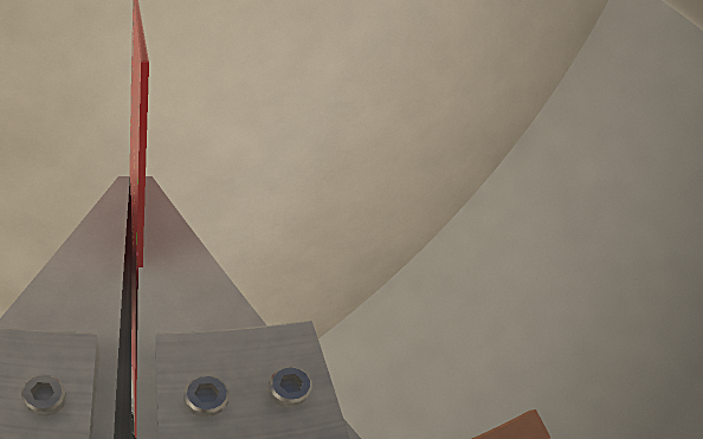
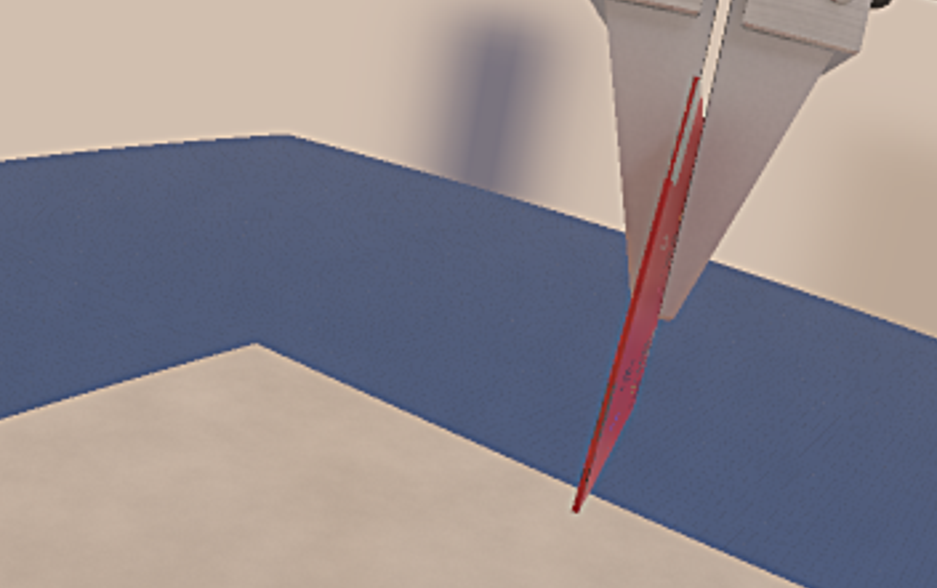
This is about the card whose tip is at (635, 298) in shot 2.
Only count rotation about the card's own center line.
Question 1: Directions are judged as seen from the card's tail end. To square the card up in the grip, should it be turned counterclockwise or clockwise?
Clockwise
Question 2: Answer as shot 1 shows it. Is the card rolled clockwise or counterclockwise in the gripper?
Counterclockwise
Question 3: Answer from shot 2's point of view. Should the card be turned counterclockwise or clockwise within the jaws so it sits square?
Counterclockwise
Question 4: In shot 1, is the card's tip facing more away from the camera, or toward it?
Away
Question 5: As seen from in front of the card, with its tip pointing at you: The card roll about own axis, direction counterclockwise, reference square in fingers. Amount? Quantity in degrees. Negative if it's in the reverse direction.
-2
